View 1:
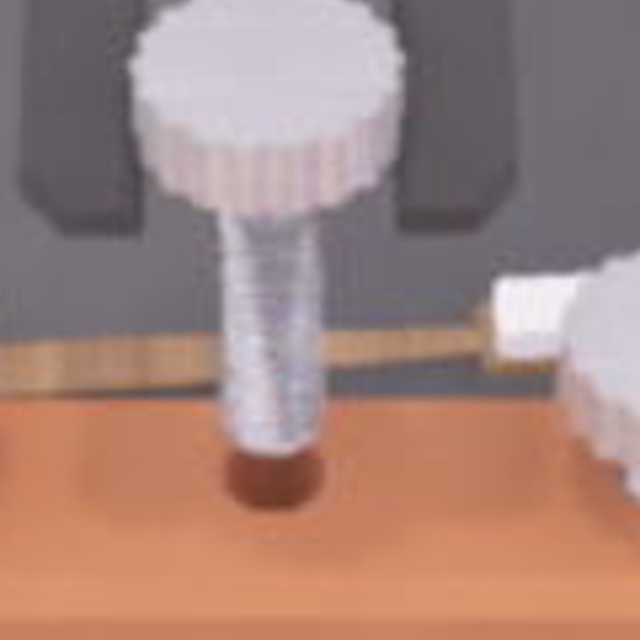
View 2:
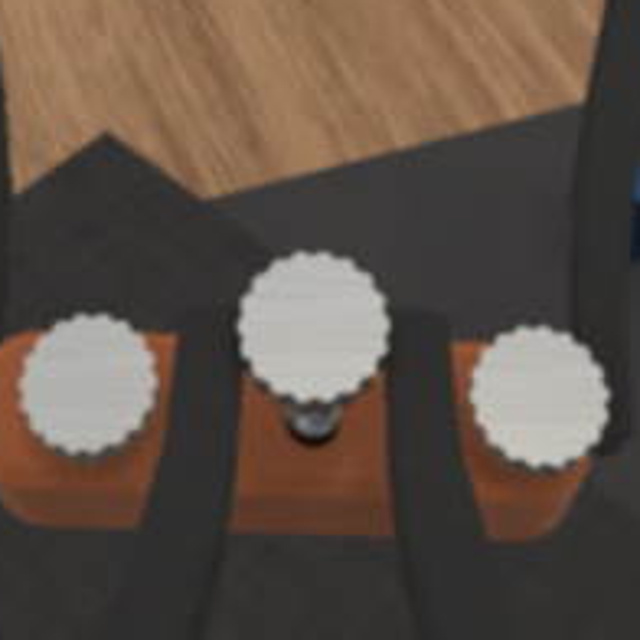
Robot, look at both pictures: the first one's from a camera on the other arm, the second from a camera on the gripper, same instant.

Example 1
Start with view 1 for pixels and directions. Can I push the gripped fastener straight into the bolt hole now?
Yes. It's lined up and straight, so guide it straight in.
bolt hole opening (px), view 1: x=273, y=473
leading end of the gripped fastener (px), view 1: x=273, y=418
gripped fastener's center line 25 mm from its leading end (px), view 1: x=267, y=79
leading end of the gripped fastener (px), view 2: x=312, y=407
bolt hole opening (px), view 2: x=312, y=419
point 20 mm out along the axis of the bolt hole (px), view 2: x=313, y=361
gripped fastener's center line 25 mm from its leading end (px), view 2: x=313, y=329
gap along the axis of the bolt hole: 0.44 cm
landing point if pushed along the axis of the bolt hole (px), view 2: x=312, y=419
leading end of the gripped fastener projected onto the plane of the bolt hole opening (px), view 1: x=273, y=473
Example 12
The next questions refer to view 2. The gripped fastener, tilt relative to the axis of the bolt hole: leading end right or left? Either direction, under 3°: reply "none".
none
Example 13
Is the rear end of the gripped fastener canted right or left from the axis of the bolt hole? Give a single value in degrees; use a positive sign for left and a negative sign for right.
0
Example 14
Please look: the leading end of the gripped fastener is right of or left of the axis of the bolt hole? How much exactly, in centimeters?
0.00 cm
